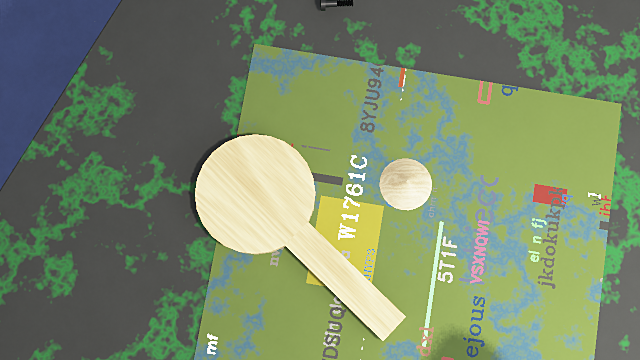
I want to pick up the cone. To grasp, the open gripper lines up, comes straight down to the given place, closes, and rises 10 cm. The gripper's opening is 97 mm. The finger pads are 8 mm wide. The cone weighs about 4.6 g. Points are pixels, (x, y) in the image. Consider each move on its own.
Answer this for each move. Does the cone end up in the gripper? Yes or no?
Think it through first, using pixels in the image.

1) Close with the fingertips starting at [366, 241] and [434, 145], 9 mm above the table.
Way in: clear.
The fingers overlap it by 6 mm from their tips.
They meet a corner or a slope.
That's too steep for friction to hold.
Answer: No

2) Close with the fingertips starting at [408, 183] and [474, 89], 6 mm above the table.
Way in: a finger hits the cone at [406, 181].
Answer: No
